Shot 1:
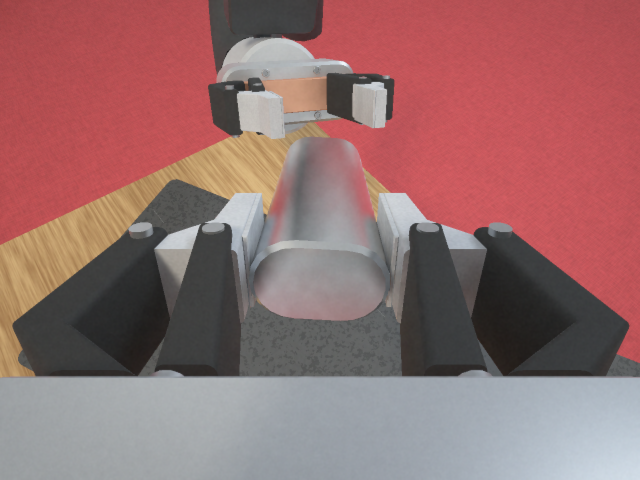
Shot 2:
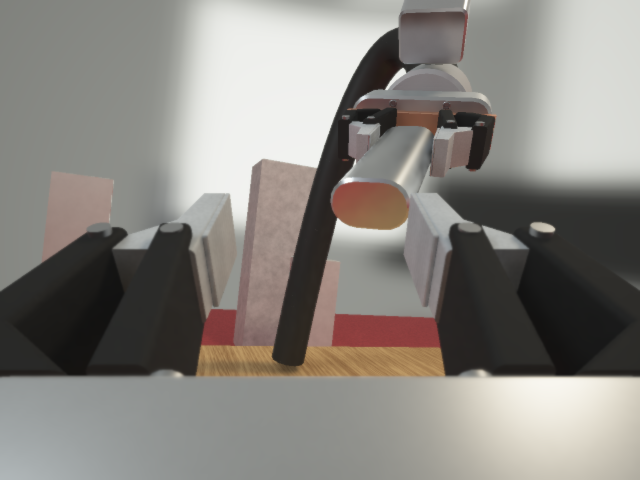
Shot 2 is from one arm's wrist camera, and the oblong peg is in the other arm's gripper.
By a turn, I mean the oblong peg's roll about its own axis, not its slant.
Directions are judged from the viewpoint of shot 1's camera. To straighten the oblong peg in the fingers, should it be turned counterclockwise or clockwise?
Counterclockwise
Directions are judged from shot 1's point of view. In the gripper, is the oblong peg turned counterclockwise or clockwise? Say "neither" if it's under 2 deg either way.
Clockwise
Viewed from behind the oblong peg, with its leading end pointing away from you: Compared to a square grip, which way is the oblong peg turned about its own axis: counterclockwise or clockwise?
Clockwise
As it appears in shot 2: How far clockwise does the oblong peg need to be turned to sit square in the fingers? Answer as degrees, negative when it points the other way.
3
